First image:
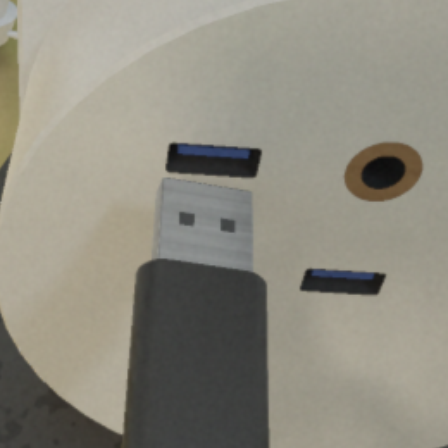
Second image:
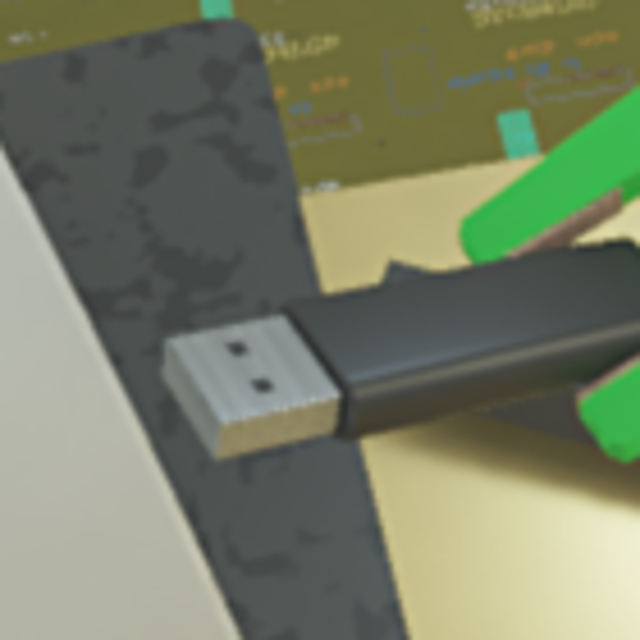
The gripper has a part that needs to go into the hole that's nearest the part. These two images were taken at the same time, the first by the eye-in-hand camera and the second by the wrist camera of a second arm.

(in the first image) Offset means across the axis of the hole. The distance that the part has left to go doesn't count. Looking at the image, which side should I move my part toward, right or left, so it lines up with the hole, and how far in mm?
Right, 2 mm

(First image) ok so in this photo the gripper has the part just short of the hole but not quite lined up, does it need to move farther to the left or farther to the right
farther to the right

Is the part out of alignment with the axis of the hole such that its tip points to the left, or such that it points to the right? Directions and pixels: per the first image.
right

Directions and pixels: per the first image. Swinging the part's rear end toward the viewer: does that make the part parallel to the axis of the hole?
yes

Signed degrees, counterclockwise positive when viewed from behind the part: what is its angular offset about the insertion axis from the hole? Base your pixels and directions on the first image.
-7.4

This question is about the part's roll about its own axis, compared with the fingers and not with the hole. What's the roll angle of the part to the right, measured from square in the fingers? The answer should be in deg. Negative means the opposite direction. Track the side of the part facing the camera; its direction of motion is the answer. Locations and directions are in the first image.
+11.0
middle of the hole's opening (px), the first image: (213, 160)
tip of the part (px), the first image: (203, 191)
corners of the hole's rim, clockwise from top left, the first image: (168, 142), (263, 148), (256, 178), (164, 172)
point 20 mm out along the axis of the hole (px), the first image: (224, 266)
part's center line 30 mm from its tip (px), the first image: (196, 425)
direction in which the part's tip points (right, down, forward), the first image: [0.07, -0.86, 0.50]
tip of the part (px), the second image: (189, 398)
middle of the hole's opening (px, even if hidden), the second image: (118, 414)
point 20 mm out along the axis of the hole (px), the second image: (319, 316)
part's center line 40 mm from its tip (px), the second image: (560, 316)
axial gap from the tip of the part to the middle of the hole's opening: 6 mm
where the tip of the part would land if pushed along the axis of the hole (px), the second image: (126, 429)
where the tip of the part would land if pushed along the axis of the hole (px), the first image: (201, 162)
